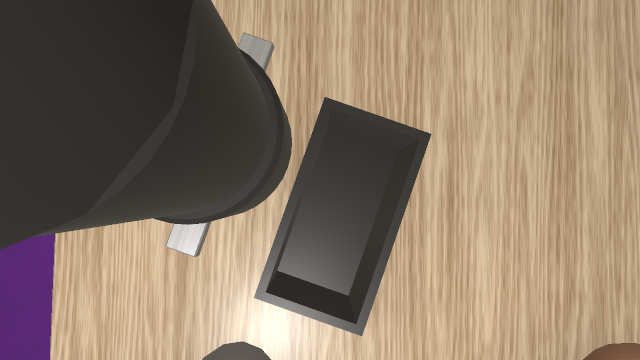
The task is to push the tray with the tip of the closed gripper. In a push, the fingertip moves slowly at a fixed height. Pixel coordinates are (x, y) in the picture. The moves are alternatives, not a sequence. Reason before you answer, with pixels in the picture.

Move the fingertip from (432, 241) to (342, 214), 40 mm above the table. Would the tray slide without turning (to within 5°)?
Center of mass: (339, 212)
The line of the push goes through the center of mass.
That leaves almost no lever to turn it.
Answer: Yes.

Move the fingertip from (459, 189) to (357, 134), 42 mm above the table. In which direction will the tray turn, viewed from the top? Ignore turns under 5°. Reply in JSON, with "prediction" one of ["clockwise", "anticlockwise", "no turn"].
Center of mass: (339, 212)
Looking along the push, its line passes 35 mm right of the center of mass.
Pushing on the right turns it counterclockwise.
Answer: {"prediction": "anticlockwise"}
